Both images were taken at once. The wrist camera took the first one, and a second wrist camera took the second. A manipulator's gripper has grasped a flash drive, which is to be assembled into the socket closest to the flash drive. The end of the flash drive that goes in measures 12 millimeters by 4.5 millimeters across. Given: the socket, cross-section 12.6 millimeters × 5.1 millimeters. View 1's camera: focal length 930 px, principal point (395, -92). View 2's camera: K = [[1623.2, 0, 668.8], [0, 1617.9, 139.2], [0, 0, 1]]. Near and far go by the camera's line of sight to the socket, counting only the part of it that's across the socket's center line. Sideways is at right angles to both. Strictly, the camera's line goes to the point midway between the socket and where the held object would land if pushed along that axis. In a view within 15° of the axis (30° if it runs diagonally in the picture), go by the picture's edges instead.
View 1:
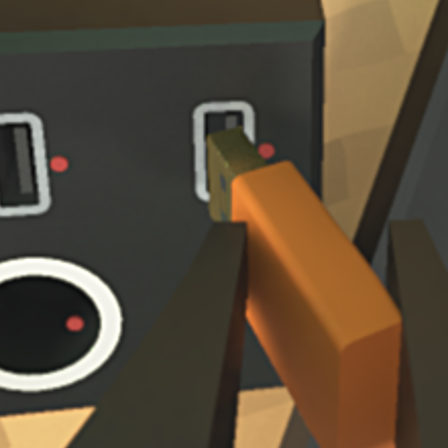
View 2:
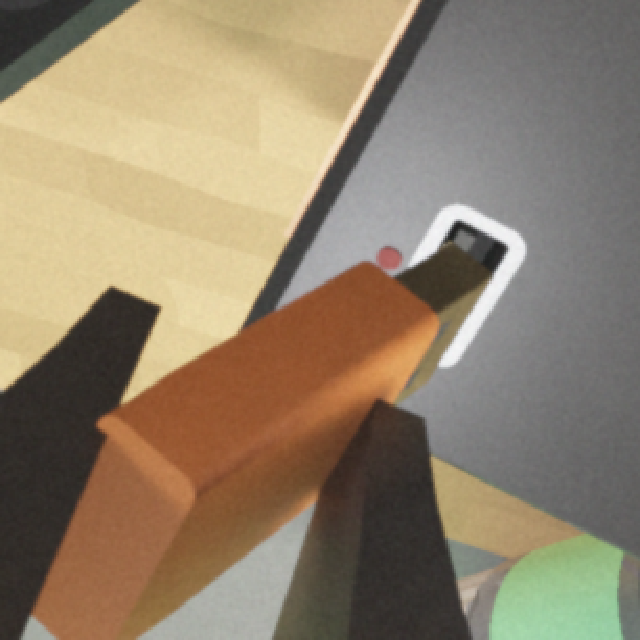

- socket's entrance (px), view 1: (224, 152)
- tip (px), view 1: (224, 169)
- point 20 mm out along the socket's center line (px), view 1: (224, 260)
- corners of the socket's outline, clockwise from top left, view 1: (203, 111), (243, 109), (245, 191), (206, 193)
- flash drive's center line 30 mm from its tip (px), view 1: (331, 336)
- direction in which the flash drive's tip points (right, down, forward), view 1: [-0.50, -0.33, 0.80]
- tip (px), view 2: (440, 312)
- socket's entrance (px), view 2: (449, 287)
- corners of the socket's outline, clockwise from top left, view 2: (456, 215), (513, 245), (443, 356), (387, 328)
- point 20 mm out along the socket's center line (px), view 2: (391, 442)
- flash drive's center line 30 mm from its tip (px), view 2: (195, 479)
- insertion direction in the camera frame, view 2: [0.08, -0.45, 0.89]
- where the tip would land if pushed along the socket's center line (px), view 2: (449, 287)
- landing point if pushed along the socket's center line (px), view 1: (224, 152)
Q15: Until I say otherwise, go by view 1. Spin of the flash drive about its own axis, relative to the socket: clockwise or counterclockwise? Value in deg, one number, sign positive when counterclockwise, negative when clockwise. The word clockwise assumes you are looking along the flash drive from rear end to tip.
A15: 0
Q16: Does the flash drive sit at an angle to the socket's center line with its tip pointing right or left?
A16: left
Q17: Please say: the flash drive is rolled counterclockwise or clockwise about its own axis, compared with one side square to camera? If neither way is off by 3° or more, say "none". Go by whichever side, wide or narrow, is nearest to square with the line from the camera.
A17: clockwise
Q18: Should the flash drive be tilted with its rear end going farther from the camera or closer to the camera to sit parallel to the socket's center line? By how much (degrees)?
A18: 0°
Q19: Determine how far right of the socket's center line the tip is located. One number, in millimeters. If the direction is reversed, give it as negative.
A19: 0
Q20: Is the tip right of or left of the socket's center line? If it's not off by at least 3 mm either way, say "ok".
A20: ok
